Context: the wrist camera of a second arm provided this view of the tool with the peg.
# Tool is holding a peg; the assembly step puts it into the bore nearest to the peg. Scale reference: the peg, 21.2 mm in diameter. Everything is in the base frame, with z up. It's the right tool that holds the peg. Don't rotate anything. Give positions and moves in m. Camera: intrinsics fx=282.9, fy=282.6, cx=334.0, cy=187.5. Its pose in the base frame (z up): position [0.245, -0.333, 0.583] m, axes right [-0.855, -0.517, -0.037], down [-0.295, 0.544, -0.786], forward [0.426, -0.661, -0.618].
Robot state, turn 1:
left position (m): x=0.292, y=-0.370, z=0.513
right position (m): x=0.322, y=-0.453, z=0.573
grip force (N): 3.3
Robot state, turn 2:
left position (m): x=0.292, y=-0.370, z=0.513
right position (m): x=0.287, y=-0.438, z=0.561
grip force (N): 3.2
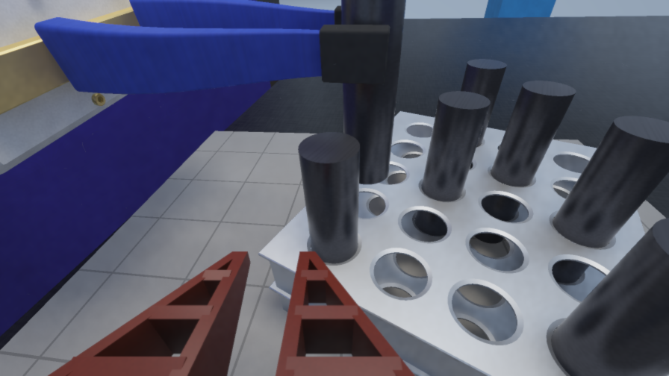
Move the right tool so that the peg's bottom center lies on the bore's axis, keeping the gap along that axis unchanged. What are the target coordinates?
x=0.287, y=-0.438, z=0.561
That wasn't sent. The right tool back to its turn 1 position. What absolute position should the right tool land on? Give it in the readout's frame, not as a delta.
x=0.322, y=-0.453, z=0.573
